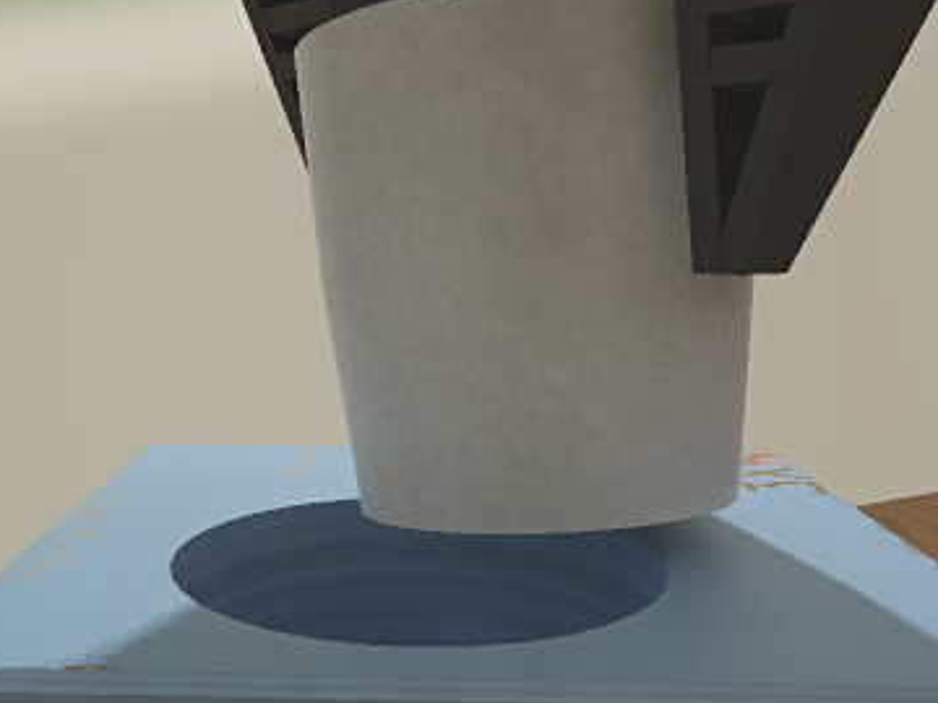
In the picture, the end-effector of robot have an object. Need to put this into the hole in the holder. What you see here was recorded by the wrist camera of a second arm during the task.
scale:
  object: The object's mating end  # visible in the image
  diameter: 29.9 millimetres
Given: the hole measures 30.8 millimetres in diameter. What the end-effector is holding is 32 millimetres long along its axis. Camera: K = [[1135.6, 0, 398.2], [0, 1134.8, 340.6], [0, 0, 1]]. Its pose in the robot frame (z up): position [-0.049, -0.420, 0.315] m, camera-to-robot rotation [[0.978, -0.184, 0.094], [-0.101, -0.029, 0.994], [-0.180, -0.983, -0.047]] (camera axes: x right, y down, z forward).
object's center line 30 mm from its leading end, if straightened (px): (557, 64)
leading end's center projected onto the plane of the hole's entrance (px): (545, 521)

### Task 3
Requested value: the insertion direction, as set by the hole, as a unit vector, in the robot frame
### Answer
[-0.18, 0.08, -0.98]

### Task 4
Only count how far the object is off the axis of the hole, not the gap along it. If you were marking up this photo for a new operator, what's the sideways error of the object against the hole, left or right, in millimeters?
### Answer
Right, 8 mm

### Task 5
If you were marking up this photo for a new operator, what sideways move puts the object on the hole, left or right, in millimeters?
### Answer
Left, 8 mm
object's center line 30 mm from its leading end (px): (522, 72)
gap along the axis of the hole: 2 mm

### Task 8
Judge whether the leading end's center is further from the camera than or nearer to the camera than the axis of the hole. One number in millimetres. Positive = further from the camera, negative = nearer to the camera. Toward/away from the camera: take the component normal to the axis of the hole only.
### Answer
+9
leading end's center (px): (546, 498)

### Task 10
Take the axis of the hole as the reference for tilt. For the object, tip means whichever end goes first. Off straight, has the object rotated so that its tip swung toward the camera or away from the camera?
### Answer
Toward the camera

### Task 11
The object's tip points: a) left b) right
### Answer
b

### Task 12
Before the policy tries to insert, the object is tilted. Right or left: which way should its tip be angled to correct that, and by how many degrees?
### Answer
Left, 4 degrees

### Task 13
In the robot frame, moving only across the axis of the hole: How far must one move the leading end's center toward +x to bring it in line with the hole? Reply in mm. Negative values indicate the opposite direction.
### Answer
-10
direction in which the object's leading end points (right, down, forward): [0.06, 1.00, 0.01]
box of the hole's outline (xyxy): [171, 497, 668, 647]

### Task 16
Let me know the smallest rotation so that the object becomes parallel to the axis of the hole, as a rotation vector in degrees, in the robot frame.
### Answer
[6, 3, -1]
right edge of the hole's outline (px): (666, 565)

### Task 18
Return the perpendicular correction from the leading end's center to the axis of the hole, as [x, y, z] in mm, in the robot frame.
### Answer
[-9.9, -7.7, 1.3]
